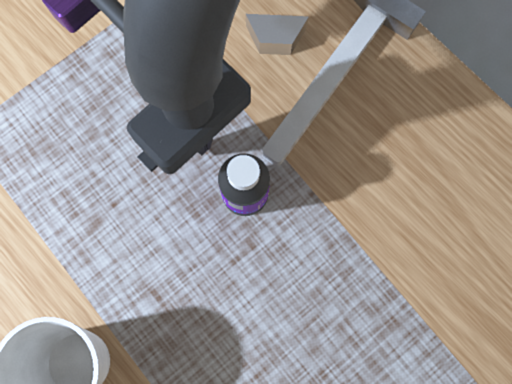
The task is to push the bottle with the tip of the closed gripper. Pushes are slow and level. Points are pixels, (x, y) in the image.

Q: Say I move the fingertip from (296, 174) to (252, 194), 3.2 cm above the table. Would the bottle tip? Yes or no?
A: No
